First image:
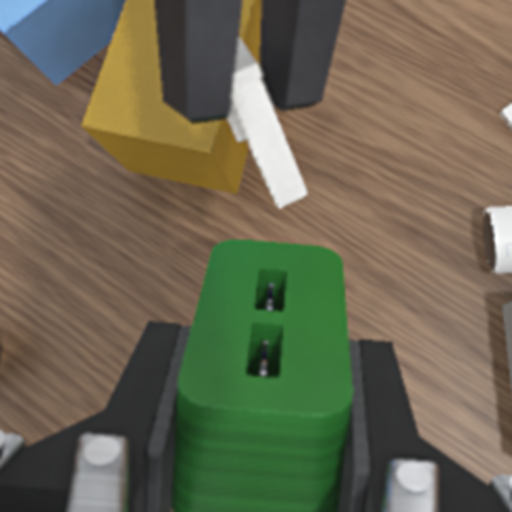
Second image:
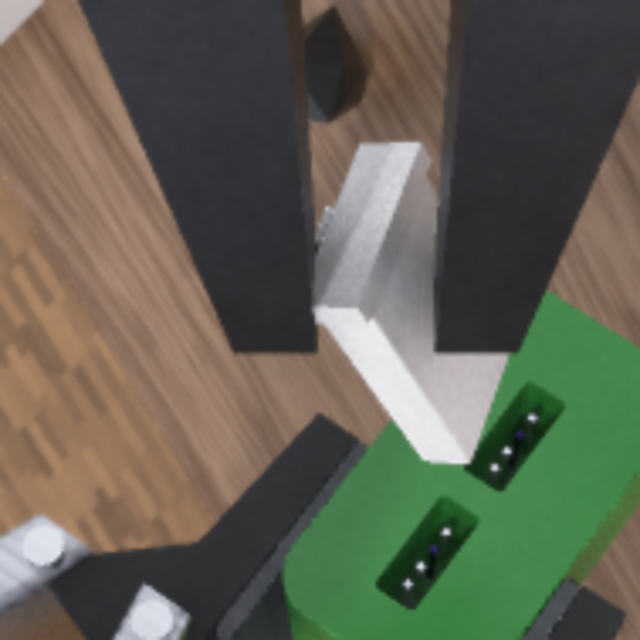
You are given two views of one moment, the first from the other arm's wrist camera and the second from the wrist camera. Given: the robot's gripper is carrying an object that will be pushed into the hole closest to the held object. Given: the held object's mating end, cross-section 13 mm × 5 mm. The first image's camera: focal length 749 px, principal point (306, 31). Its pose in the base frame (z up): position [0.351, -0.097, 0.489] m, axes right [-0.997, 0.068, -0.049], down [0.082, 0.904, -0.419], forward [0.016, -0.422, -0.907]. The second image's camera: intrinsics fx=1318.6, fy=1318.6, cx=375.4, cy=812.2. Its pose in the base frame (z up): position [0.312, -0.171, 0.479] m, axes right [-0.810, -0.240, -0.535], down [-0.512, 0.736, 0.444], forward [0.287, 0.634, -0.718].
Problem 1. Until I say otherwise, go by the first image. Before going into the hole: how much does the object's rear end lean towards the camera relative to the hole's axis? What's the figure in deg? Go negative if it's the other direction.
9

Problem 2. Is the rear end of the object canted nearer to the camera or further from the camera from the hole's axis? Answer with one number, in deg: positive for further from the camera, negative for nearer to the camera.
-9

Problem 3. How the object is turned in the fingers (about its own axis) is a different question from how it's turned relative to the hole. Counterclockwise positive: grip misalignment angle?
-21°

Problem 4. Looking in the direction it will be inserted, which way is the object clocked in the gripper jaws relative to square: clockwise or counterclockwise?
Clockwise

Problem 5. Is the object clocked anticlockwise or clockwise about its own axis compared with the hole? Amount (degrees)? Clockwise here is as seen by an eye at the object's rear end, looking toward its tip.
Anticlockwise, 16°

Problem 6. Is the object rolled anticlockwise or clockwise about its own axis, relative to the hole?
Anticlockwise

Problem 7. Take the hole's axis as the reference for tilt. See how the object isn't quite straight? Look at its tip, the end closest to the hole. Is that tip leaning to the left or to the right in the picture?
Right

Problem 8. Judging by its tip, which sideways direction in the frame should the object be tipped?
Left

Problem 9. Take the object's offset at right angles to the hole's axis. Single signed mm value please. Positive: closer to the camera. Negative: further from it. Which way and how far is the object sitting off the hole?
-4

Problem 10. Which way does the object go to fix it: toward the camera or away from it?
Toward the camera, 4 mm.
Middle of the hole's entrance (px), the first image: (265, 348)
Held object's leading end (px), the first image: (283, 182)
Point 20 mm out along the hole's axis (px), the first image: (275, 236)
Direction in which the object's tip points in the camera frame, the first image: [0.33, 0.88, 0.35]
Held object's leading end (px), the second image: (469, 400)
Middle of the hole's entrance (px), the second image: (427, 552)
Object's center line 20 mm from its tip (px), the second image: (376, 252)
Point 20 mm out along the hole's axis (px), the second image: (435, 467)
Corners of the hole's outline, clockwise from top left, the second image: (442, 493), (482, 519), (412, 612), (372, 585)
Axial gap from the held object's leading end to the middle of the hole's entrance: 27 mm
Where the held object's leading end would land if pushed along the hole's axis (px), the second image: (452, 527)
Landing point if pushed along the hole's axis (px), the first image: (270, 334)

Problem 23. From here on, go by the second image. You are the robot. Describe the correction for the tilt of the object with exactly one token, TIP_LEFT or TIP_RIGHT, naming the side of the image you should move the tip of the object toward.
TIP_LEFT
